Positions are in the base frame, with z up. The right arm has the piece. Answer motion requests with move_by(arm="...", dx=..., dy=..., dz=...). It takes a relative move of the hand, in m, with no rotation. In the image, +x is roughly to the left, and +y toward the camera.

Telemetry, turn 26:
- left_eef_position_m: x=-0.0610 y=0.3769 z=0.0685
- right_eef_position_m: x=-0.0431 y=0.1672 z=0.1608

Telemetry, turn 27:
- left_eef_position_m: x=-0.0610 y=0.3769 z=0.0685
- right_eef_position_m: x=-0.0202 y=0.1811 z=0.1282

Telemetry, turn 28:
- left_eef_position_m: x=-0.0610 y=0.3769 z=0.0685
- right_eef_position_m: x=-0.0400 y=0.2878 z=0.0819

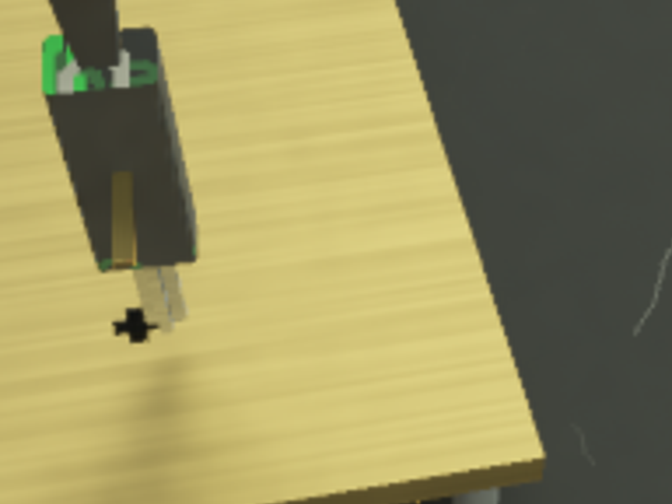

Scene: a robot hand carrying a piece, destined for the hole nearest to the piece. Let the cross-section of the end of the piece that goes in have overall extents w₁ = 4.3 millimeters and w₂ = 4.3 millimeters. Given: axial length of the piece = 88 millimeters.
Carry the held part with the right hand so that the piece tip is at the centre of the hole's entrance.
move_by(arm="right", dx=0.0034, dy=-0.0034, dz=-0.0046)
